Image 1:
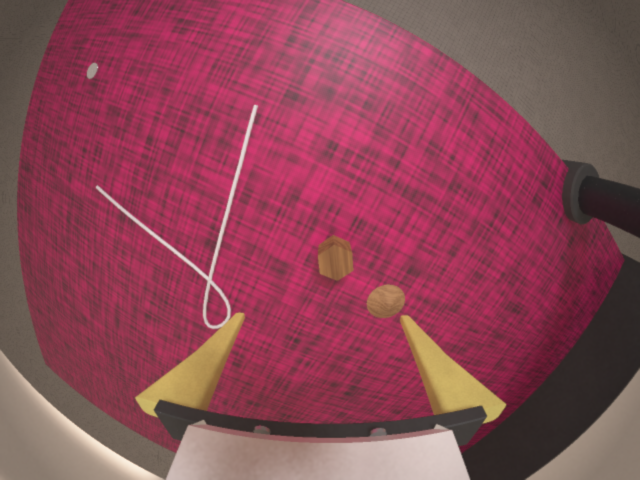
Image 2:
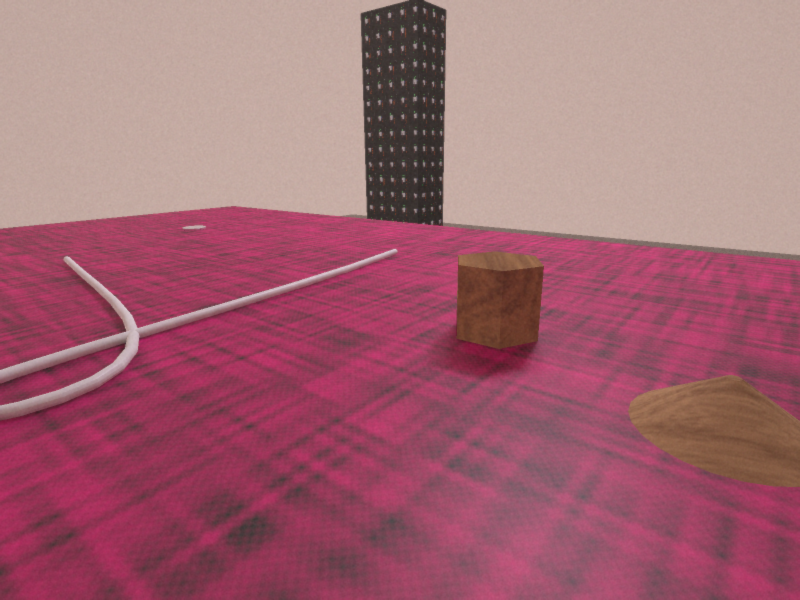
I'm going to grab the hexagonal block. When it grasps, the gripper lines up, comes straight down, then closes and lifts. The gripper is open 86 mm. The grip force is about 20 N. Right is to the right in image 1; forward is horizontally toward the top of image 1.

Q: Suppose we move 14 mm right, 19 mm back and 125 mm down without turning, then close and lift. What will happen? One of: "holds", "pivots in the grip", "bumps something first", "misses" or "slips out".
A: holds
